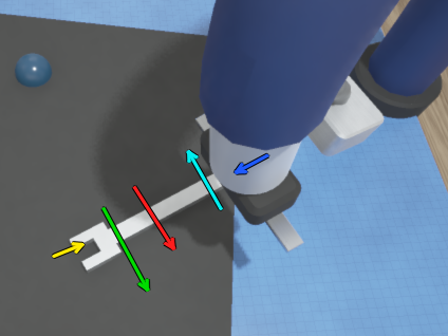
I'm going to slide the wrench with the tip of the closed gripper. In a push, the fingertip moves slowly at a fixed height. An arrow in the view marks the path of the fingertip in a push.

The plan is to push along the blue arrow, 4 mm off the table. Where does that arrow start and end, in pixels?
From (267, 155) to (236, 172)

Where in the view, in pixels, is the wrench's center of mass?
(155, 214)

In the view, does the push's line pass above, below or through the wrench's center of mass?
Through it

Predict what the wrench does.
It slides along with almost no turn.
